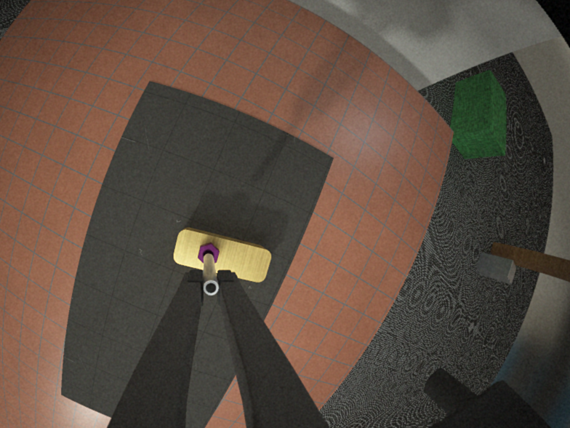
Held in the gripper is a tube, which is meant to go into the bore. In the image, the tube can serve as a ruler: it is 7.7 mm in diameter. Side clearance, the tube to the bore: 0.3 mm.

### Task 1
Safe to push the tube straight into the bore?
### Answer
Yes. It's lined up and straight, so guide it straight in.
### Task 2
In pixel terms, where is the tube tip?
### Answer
(208, 258)
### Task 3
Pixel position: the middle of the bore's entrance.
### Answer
(208, 255)
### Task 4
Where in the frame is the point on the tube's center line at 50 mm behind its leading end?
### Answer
(209, 276)
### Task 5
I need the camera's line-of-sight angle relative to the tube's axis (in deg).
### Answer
12 degrees
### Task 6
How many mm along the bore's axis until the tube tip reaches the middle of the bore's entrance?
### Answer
Unclear from nearly end-on: about 5 to 26 mm. A look from the side would help.
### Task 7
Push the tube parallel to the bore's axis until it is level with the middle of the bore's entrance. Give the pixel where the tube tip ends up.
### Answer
(208, 254)
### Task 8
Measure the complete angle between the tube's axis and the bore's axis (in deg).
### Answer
1 degree
